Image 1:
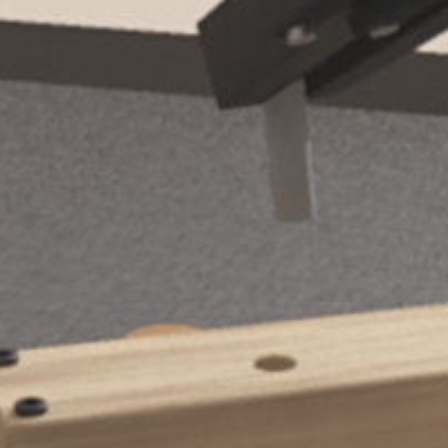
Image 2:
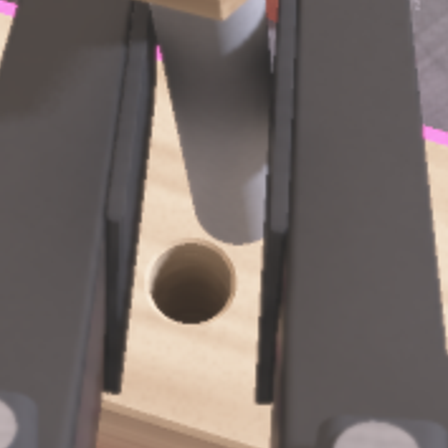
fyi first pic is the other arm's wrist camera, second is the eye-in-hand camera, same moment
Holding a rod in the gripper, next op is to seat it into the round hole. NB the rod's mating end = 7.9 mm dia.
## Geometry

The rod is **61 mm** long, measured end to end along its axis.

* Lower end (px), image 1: (294, 216)
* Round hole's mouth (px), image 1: (274, 362)
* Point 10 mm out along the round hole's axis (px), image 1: (274, 313)
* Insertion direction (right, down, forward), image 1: [-0.03, 0.91, 0.40]
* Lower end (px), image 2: (239, 201)
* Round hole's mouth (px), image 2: (190, 282)
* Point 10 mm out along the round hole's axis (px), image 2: (190, 255)
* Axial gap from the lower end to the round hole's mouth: 2.85 cm
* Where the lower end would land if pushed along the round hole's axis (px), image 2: (233, 285)
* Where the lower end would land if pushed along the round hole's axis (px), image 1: (292, 358)

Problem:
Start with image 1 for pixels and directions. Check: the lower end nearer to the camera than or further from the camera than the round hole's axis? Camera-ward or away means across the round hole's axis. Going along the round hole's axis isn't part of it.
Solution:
Further

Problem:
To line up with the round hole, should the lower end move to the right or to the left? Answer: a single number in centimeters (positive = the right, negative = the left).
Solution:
-0.36

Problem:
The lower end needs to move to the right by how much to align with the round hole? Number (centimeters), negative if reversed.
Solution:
-0.36

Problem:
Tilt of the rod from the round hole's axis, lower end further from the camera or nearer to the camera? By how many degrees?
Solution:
1° nearer
